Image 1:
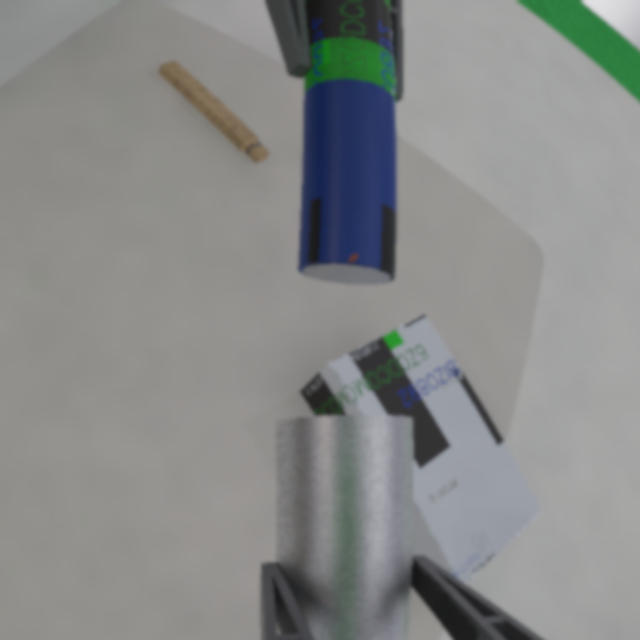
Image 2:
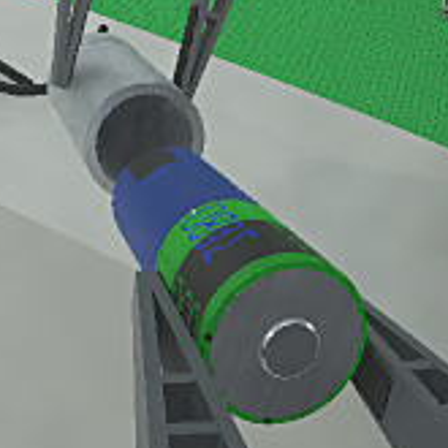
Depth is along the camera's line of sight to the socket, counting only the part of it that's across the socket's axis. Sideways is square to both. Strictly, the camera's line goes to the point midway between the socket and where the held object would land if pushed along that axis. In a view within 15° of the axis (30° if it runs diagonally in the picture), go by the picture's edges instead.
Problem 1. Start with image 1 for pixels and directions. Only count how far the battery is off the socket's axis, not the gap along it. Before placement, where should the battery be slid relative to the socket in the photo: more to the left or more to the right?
It should be slid more to the left.
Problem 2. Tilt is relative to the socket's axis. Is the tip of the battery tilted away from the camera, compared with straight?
Yes
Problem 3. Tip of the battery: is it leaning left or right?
Left.
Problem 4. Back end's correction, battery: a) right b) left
b
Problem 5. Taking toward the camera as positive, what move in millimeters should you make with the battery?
3 mm
